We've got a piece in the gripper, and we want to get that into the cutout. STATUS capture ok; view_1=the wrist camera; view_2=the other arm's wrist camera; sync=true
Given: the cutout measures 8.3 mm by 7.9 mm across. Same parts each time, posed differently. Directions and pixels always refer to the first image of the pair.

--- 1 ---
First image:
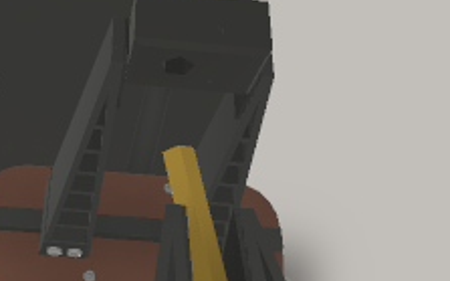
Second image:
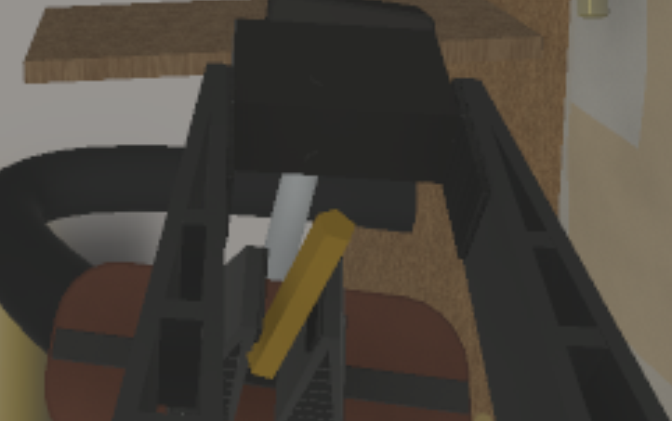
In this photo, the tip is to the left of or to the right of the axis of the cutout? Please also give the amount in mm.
left, 0.1 mm
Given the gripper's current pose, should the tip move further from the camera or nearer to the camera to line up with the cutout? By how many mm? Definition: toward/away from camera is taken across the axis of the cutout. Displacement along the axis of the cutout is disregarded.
nearer, 0.4 mm
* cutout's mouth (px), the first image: (177, 66)
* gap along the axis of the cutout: 23.3 mm

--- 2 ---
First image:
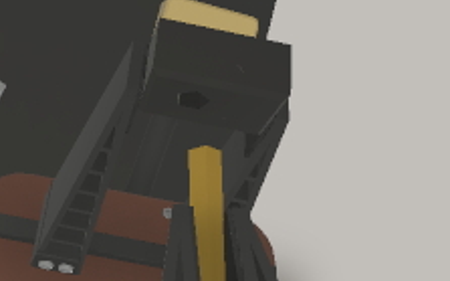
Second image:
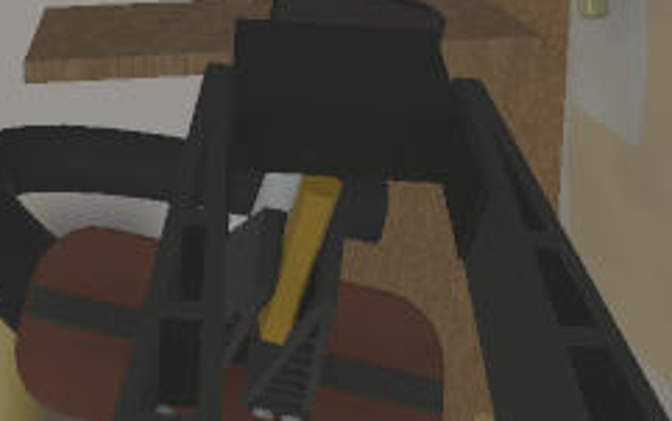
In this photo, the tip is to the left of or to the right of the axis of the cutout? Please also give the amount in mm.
right, 3.9 mm
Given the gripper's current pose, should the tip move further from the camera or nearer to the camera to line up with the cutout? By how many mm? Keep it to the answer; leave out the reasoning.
further, 0.1 mm
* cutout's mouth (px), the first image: (192, 100)
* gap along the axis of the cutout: 14.0 mm
